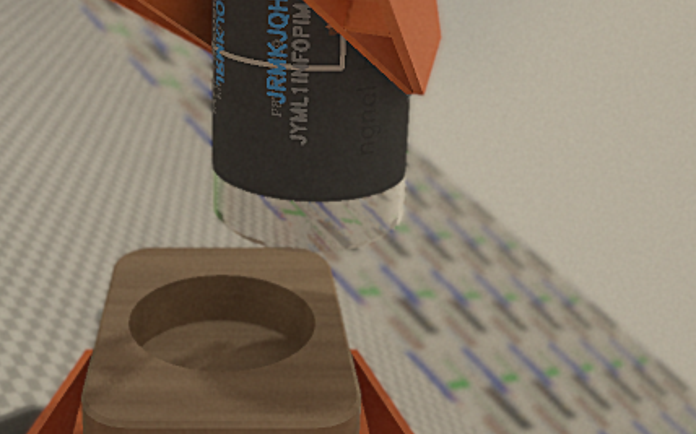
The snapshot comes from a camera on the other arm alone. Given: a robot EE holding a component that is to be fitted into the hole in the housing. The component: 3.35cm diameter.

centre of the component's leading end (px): x=306, y=215
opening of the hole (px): x=222, y=318
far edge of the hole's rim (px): x=226, y=275
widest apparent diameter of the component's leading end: 167 px
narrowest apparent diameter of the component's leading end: 69 px
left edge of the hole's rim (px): x=129, y=316
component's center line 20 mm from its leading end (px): x=310, y=107
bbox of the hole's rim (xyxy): [128, 275, 315, 371]
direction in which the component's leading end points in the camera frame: [-0.01, 0.97, 0.26]
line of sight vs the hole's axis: 60 deg
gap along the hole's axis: 23 mm
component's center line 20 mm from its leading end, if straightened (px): x=310, y=107
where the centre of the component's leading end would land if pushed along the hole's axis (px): x=303, y=331

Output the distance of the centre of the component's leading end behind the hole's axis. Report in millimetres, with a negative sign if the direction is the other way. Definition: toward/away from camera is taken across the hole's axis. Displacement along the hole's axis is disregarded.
-4

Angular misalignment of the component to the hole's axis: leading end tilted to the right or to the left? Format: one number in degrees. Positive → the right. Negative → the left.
0

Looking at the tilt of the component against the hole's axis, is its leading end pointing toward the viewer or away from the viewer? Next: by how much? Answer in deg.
0 deg
